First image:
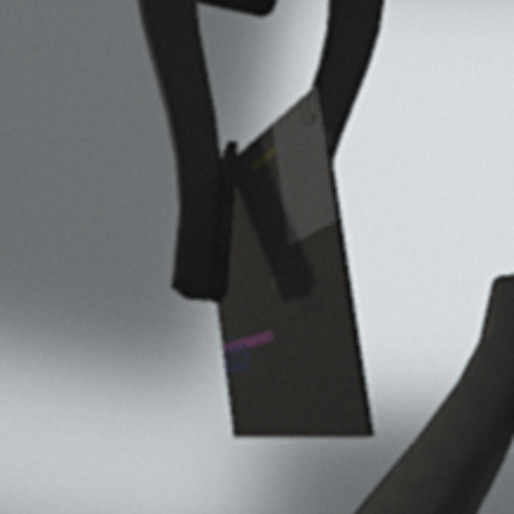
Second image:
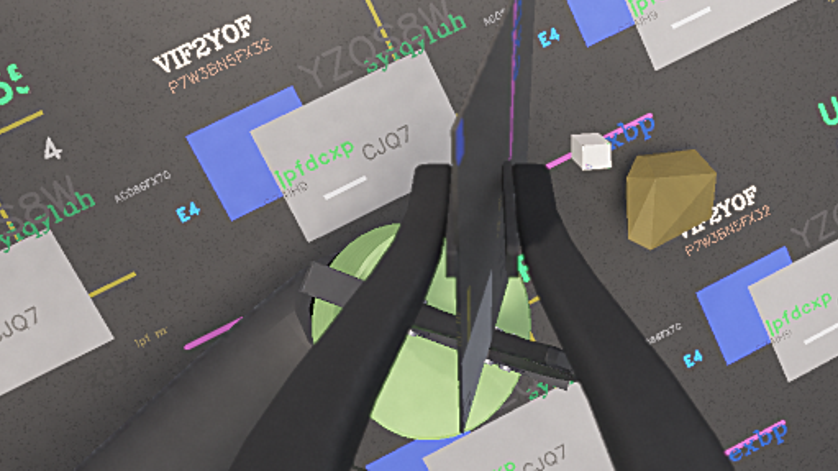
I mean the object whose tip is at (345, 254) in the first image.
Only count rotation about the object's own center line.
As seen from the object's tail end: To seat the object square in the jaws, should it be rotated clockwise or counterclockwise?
counterclockwise
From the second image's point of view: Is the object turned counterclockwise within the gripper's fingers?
no
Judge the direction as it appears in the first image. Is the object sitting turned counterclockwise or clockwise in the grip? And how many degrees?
counterclockwise, 16°
